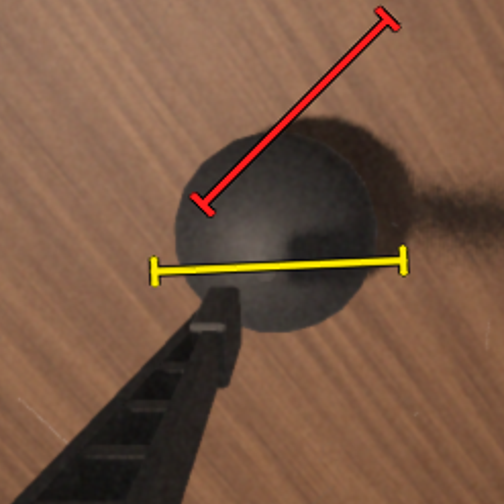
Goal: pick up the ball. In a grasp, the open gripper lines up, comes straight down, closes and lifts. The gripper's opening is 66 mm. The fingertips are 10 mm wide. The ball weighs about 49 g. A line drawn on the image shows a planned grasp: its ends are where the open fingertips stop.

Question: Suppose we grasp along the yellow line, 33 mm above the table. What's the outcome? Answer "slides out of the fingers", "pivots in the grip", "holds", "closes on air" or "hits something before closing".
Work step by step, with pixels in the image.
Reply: Open fingertips: [154, 271] and [403, 260]
Way in: clear.
The fingers overlap it by 21 mm from their tips.
Width at the pads: 50 mm
Once gripped, the pads press on it about 10° from head-on.
Weight: about 49 g
Center of mass: [277, 232], 7 mm horizontally from the middle of where it's gripped
The pads can hold that.
Answer: holds
